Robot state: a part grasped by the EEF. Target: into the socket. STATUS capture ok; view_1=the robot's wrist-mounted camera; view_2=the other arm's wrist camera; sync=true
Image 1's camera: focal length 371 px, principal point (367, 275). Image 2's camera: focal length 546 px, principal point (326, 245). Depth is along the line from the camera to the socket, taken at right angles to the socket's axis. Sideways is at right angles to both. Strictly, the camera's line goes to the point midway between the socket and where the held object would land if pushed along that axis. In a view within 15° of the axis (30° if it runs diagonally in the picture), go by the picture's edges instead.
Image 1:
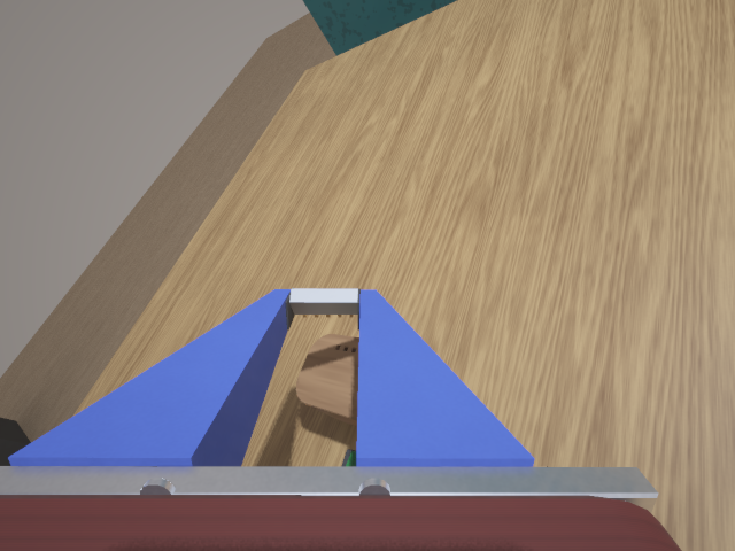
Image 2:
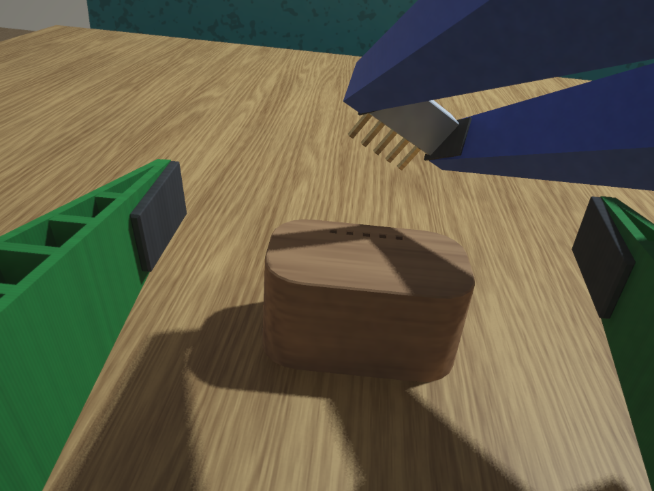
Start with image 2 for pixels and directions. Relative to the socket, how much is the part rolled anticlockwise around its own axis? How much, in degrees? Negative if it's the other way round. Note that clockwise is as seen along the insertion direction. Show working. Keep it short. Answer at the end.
Across its leading end, its midline runs from (348, 135) to (401, 169)
Matched to the socket, that would run from (346, 129) to (403, 174)
So it's rolled about 20° anticlockwise
Answer: 20

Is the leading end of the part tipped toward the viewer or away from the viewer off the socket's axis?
Toward

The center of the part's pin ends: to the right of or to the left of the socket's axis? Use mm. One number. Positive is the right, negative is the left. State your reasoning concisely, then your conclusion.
Leading end at (375, 152), socket at (366, 234)
Gap along the axis ≈ 24.2 mm
Pushed straight in, it lands at (365, 225)
Its miss has a component of 1.9 px to the left
Scale that way ≈ 3.23 px/mm
Offset = 1.9 / 3.23 = 0.6 mm
Answer: -0.6

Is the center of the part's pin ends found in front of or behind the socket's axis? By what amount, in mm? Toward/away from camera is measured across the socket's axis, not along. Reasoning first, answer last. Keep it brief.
Image 2: leading end at (375, 152), socket at (366, 234)
Image 1: leading end at (328, 315), socket at (353, 350)
Let g be the gap along the axis, d the offset away from image 2's camera, and s the offset to the right in image 2
s ≈ -0.6 mm
In image 2 it looks 24.0 mm out along the axis: 0.88 g + 0.48 d = 24.0
In image 1 it looks -5.4 mm across the axis (down is positive): -0.96 d - 0.28 s = -5.4
Solving: g = 24.1 mm, d = 5.8 mm
Answer: 5.8 mm behind

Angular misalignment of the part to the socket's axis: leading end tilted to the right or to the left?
Left

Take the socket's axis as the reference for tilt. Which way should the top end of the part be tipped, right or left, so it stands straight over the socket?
It should be tipped left.
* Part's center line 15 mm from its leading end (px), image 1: (325, 301)
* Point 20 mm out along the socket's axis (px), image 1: (329, 331)
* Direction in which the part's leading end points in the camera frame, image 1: [-0.02, 0.47, 0.88]
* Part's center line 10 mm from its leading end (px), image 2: (398, 126)
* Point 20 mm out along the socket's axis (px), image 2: (374, 173)
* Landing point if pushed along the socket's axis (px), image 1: (357, 338)

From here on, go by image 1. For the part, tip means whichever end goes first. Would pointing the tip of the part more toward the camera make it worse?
No
